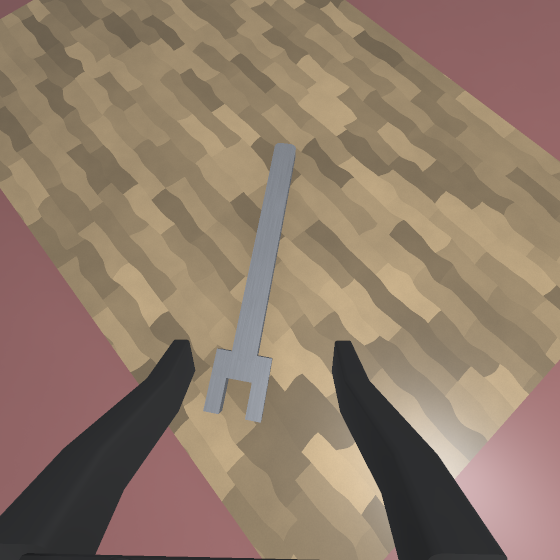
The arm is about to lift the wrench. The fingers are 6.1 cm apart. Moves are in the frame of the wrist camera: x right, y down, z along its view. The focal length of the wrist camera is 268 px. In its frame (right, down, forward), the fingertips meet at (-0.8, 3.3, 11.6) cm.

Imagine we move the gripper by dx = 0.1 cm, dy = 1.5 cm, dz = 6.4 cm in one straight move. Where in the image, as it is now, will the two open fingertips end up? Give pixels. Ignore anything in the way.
(225, 351) and (316, 352)

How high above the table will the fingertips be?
2.4 cm

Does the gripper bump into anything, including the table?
No.
